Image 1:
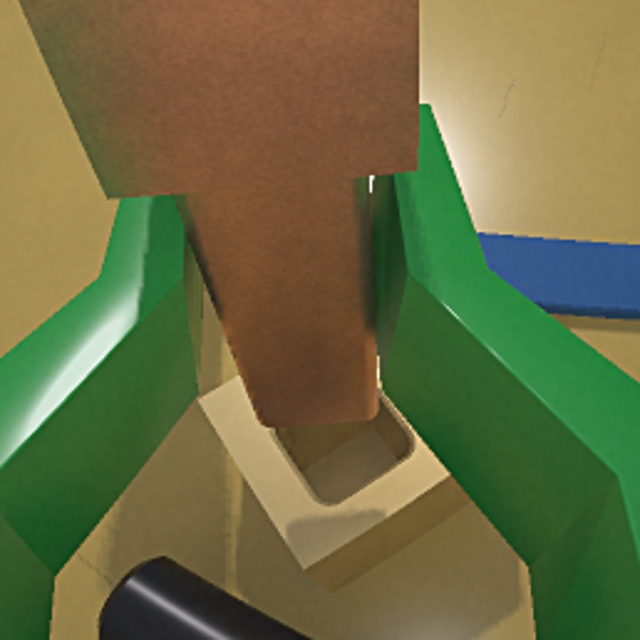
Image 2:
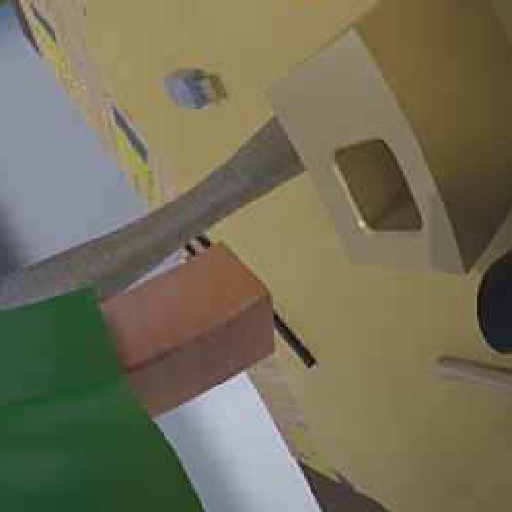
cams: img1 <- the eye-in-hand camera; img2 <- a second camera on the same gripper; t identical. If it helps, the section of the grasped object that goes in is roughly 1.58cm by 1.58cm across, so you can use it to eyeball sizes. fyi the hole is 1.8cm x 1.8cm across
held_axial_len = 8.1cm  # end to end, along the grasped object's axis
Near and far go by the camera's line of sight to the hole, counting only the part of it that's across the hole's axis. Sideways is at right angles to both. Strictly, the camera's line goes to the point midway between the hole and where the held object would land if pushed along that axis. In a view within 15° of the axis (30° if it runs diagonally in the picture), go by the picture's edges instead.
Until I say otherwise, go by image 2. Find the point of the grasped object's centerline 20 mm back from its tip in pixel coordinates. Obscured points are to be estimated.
(136, 357)
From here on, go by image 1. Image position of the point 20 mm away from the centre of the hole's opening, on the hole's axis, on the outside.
(326, 396)
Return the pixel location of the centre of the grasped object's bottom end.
(315, 370)
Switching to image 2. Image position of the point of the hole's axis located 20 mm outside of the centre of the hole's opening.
(296, 260)
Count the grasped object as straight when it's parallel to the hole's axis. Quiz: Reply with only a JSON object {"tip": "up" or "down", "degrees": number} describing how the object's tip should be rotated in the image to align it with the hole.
{"tip": "up", "degrees": 4.0}
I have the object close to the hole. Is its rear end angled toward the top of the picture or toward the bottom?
Top
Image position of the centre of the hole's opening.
(374, 191)
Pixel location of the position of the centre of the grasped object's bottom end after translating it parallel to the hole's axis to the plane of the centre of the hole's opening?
(373, 191)
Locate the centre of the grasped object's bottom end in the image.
(248, 296)
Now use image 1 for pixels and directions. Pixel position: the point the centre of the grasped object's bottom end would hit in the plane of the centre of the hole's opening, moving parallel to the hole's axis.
(339, 433)
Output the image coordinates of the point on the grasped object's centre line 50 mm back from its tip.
(269, 130)
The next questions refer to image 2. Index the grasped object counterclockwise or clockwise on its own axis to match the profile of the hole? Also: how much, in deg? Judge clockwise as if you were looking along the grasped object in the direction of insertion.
counterclockwise, 29.5 degrees
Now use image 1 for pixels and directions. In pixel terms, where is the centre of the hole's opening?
(341, 435)
